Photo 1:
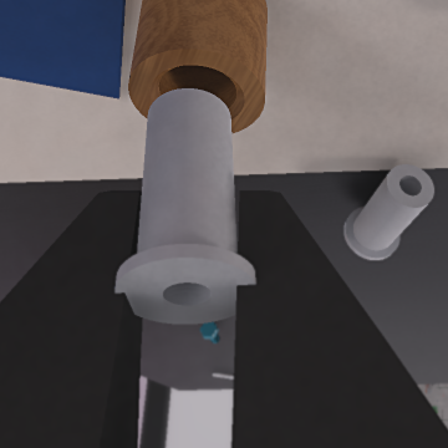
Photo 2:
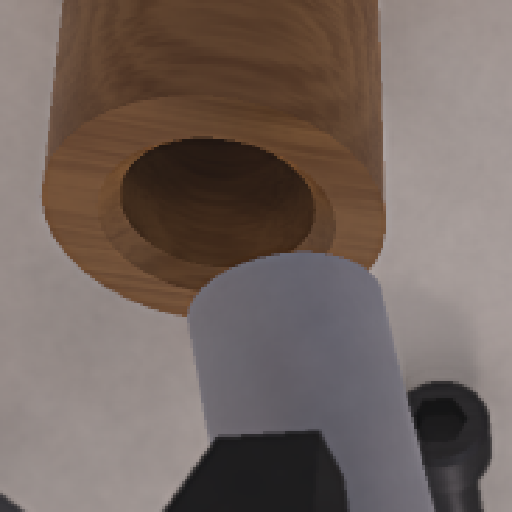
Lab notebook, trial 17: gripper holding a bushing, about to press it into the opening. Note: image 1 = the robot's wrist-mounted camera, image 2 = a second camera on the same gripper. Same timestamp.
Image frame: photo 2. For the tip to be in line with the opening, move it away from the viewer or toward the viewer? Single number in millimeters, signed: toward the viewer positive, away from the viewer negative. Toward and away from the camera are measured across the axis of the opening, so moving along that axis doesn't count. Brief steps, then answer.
Photo 2: tip at (286, 312), opening at (218, 222)
Photo 1: tip at (189, 120), opening at (197, 98)
Let g be the gap along the axis, d the offset away from photo 2's camera, and s the offset to the right in photo 2
s ≈ 5.0 mm
In photo 2 it looks 5.7 mm out along the axis: 0.77 g + 0.64 d - 0.02 s = 5.7
In photo 1 it looks -0.9 mm across the axis (right is positive): 0.99 d + 0.14 s = -0.9
Solving: g = 8.9 mm, d = -1.6 mm
Answer: -1.6

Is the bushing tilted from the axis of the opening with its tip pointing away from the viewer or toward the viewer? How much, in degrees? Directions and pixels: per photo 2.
2° toward

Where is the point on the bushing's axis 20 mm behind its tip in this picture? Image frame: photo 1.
(188, 216)

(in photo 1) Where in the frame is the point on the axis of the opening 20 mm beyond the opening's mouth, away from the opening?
(188, 192)

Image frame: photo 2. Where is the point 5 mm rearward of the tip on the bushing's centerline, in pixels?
(299, 372)

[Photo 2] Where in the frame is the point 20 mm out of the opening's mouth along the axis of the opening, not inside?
(210, 454)

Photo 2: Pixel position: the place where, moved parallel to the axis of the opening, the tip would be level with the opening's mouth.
(287, 213)

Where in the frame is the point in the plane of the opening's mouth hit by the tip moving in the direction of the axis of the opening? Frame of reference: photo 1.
(193, 78)

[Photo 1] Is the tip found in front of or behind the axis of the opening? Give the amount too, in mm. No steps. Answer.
5.2 mm in front

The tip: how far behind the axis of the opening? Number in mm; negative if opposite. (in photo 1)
-5.2
